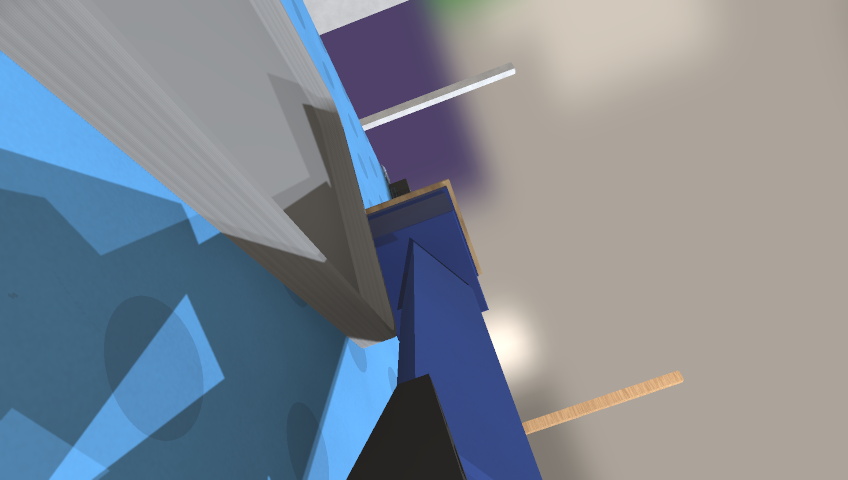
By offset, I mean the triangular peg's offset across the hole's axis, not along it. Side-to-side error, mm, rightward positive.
1 mm

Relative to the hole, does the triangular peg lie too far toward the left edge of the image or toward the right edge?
It lies too far toward the right edge.

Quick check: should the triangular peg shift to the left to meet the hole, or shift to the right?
It should shift to the left.
